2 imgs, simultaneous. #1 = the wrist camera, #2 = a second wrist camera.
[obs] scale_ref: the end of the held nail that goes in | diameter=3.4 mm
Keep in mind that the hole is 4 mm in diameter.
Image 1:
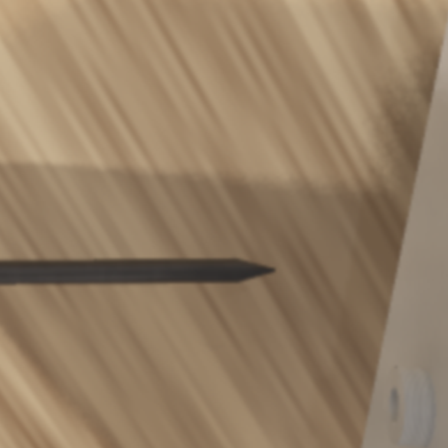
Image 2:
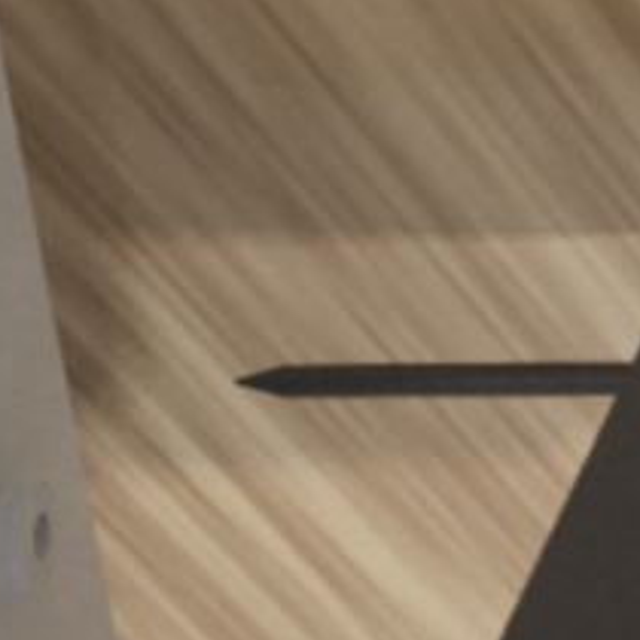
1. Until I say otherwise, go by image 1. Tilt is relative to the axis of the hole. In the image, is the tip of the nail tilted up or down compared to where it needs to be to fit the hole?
up
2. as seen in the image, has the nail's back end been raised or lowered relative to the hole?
it's been lowered.
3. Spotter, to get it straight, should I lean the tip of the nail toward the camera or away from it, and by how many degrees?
Toward the camera, 3°
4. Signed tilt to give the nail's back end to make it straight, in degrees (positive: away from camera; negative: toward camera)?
+3°
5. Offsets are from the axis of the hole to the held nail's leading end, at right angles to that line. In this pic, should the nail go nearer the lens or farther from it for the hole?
Nearer
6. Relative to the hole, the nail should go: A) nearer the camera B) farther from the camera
A
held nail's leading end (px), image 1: (275, 270)
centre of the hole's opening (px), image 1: (394, 405)
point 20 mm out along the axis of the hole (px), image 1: (214, 390)
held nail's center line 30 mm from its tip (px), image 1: (44, 272)
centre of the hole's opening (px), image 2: (42, 535)
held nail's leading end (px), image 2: (233, 381)
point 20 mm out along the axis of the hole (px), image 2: (285, 529)
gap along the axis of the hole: 1.02 cm
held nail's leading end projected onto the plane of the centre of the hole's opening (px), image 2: (125, 384)
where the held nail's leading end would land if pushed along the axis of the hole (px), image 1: (356, 276)
